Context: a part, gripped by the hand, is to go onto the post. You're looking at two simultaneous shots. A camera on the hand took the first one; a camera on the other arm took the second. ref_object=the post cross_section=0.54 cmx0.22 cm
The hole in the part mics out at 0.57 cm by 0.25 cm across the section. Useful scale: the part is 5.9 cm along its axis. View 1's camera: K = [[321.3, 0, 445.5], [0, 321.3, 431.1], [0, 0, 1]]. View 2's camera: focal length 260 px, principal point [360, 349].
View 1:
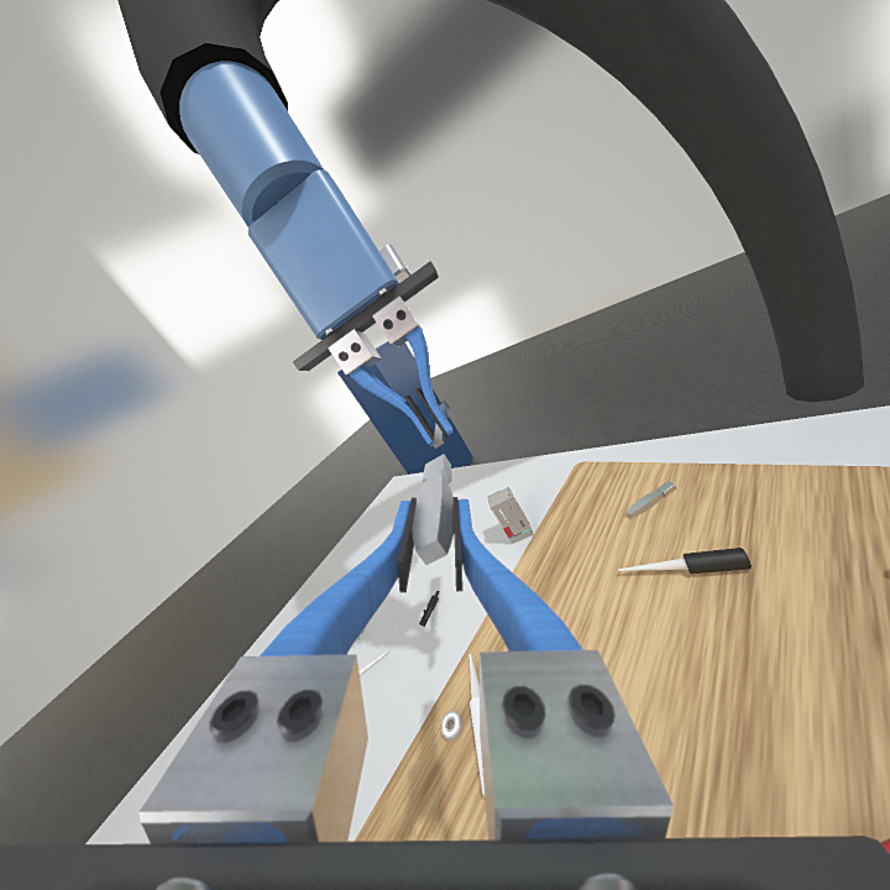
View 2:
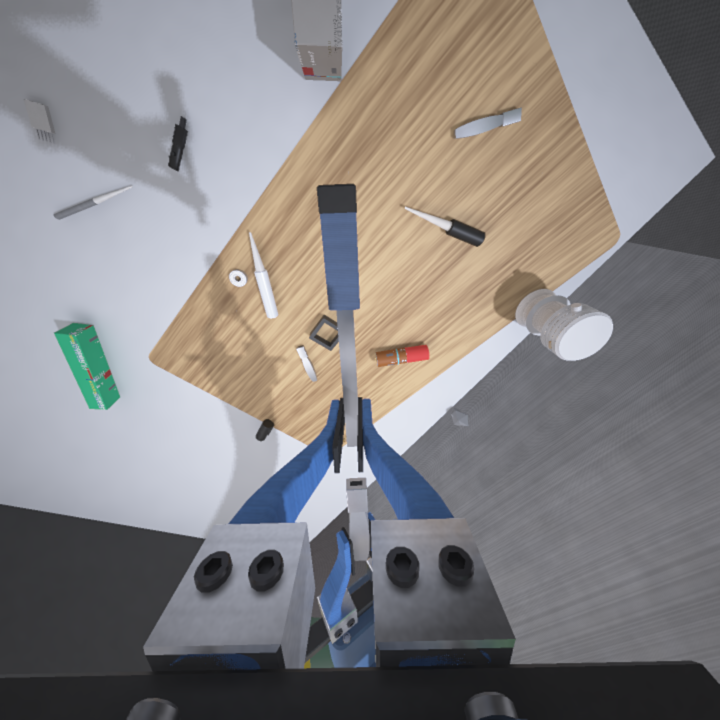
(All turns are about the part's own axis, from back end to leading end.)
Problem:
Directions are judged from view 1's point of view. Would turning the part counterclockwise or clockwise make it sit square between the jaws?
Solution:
Clockwise

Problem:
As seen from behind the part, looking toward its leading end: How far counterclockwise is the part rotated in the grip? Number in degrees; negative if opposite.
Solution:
+29

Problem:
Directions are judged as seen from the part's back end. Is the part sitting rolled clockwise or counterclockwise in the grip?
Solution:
Counterclockwise

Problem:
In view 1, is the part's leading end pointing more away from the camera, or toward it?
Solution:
Away

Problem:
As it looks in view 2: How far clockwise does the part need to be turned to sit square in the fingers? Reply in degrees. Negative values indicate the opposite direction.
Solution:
-29
